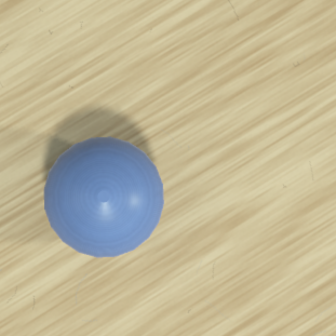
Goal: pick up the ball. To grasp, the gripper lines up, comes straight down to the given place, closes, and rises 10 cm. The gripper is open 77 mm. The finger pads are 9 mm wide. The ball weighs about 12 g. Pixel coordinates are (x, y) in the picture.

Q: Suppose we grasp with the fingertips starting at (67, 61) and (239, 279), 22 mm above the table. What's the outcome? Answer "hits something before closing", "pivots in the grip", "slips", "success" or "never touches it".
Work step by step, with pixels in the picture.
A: Way in: clear.
The fingers overlap it by 8 mm from their tips.
They meet a corner or a slope.
That's too steep for friction to hold.
Answer: slips
